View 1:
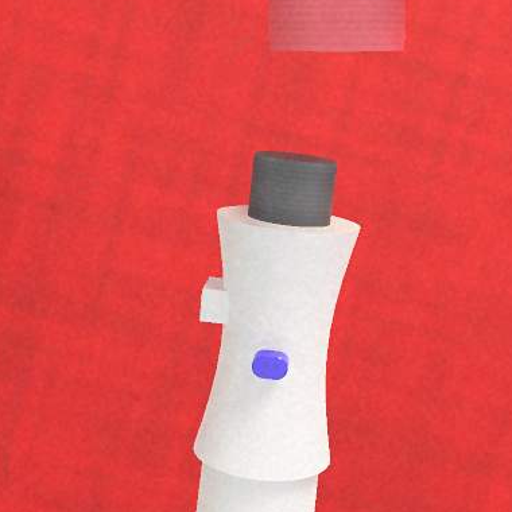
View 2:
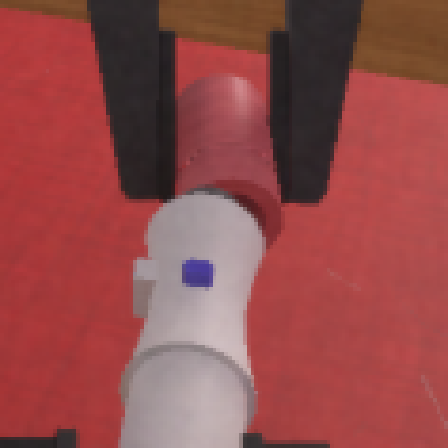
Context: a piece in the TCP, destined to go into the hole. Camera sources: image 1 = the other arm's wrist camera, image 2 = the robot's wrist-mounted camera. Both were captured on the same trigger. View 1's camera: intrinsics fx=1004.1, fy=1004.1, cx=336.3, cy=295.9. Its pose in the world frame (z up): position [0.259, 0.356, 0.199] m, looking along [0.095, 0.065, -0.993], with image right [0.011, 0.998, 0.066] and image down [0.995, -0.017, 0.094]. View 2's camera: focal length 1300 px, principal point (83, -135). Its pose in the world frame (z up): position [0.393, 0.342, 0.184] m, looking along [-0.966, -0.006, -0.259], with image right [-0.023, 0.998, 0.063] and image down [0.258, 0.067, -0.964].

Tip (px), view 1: (296, 156)
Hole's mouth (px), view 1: (336, 50)
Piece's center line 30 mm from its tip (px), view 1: (261, 462)
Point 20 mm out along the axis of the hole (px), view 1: (336, 251)
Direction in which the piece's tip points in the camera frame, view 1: [0.12, -0.97, -0.23]
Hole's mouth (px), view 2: (231, 221)
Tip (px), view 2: (208, 211)
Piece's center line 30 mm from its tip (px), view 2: (186, 405)
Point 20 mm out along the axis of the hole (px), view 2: (243, 338)
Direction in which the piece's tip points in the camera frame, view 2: [0.16, -0.38, 0.91]
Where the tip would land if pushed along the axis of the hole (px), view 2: (204, 162)
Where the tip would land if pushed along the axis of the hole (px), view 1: (295, 52)
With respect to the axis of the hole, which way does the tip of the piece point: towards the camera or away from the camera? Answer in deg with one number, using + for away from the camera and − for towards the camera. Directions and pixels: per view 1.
+2
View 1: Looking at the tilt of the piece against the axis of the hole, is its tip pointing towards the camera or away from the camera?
Away
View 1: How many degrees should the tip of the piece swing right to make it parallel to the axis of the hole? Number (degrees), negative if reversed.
-7
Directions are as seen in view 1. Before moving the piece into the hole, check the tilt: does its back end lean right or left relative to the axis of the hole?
Left
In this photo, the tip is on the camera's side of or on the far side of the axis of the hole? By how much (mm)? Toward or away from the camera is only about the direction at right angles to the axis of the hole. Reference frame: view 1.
Camera's side, 9 mm
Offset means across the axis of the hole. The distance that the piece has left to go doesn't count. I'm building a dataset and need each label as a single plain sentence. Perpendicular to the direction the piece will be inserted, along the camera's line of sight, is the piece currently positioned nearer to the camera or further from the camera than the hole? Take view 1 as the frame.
It is positioned nearer to the camera.
